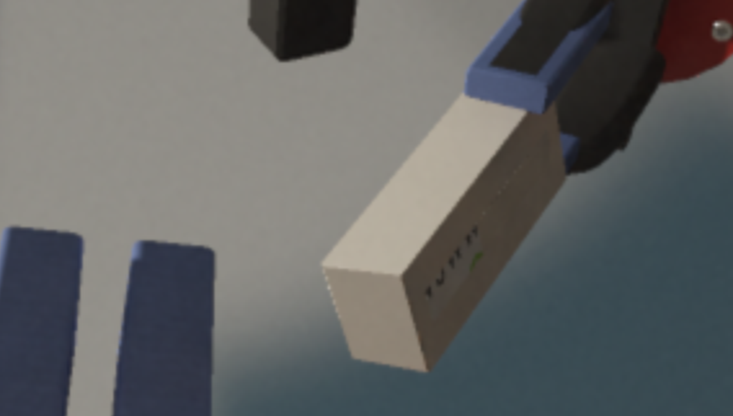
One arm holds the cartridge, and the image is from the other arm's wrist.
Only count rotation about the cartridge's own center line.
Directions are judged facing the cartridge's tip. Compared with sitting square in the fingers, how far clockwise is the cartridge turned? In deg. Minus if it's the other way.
-17
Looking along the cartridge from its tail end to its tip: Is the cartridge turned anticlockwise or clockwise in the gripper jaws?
Clockwise
